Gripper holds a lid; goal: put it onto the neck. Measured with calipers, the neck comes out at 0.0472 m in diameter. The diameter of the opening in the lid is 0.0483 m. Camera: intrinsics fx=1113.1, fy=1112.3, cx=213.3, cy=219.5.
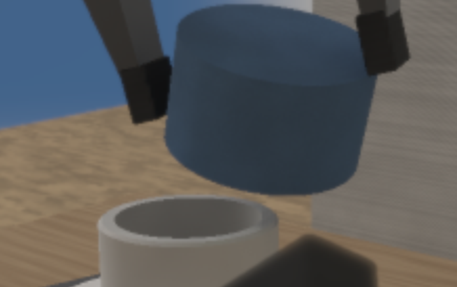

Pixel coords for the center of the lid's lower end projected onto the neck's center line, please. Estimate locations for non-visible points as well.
[186, 159]
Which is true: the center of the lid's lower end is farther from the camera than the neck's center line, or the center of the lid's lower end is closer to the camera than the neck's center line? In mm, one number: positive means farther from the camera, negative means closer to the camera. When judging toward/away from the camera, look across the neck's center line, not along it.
+13
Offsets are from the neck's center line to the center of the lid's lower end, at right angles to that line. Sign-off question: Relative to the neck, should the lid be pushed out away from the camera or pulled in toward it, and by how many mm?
In toward the camera, 13 mm
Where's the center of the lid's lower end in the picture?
[261, 147]
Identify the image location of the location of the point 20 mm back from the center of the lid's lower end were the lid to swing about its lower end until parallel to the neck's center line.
[260, 72]
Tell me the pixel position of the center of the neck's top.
[188, 216]
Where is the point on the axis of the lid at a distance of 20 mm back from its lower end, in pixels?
[272, 79]
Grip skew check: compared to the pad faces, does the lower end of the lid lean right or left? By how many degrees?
26.3 degrees left
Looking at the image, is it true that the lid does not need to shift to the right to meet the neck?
Yes
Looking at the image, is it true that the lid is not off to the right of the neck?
No
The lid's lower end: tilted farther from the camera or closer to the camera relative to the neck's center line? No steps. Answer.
Farther
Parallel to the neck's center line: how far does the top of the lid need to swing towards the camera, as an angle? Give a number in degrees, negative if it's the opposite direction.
-14.9
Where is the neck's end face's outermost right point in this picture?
[274, 215]
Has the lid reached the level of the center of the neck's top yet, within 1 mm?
No
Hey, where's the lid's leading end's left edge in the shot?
[164, 135]
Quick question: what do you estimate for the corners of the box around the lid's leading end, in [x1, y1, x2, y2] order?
[164, 104, 357, 196]
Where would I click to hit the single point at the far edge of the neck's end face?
[190, 194]
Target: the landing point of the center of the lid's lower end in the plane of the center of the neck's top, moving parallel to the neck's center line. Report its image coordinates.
[261, 202]
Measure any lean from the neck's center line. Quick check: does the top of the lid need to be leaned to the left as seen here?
Yes.
